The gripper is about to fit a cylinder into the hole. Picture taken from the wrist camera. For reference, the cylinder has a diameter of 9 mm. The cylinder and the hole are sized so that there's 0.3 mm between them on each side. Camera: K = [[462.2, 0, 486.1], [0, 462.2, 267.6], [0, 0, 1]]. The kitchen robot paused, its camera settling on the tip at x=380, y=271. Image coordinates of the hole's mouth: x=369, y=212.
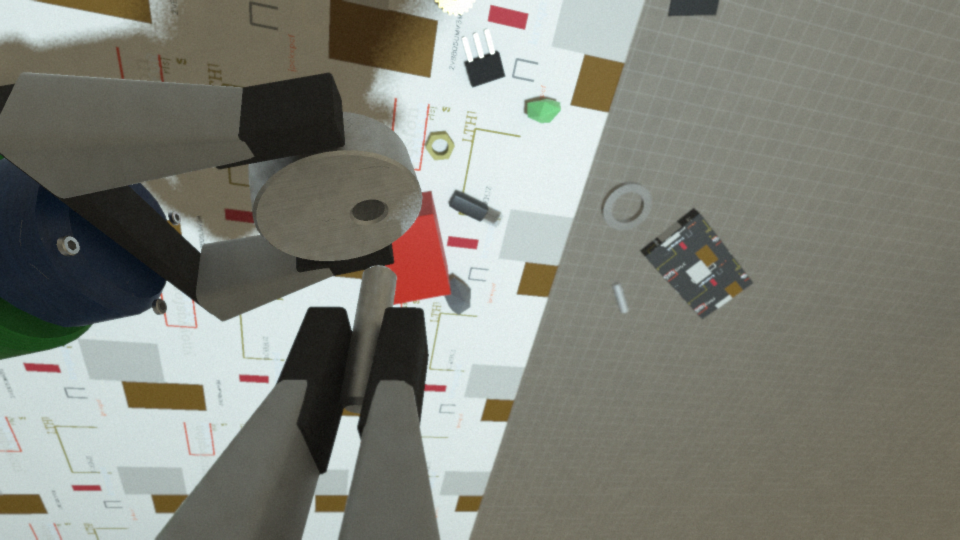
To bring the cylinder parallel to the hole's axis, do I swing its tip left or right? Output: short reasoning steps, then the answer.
Tip at x=380, y=271
30 mm back along its center line: x=363, y=378
If it were straight, that would be at x=407, y=374
The difference has a component of 43.6 px left
At about 4.39 px/mm, that's 43.6 / 4.39 = 9.9 mm
Its back end leans asin(9.9 / 30) = 19° that way, so its tip points right
Answer: left

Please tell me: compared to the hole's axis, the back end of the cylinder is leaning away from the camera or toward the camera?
toward

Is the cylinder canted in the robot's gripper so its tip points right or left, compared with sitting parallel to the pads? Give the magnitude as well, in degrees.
0°

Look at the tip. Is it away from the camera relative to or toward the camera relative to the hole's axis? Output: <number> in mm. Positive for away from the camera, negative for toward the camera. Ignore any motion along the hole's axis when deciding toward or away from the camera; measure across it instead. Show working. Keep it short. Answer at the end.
Tip at x=380, y=271, hole at x=369, y=212
Gap along the axis ≈ 23.1 mm
Pushed straight in, it lands at x=363, y=207
Its miss has a component of 6.5 px toward the camera
Scale that way ≈ 2.2 px/mm
Offset = 6.5 / 2.2 = 3.0 mm
Answer: -3.0

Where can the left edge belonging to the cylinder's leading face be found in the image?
x=369, y=271

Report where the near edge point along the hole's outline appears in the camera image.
x=366, y=202

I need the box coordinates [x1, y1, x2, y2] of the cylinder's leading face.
[369, 265, 392, 277]

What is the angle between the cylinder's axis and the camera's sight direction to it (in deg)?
57

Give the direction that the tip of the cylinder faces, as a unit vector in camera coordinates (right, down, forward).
[0.00, -0.83, 0.56]

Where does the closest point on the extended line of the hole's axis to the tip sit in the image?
x=386, y=275
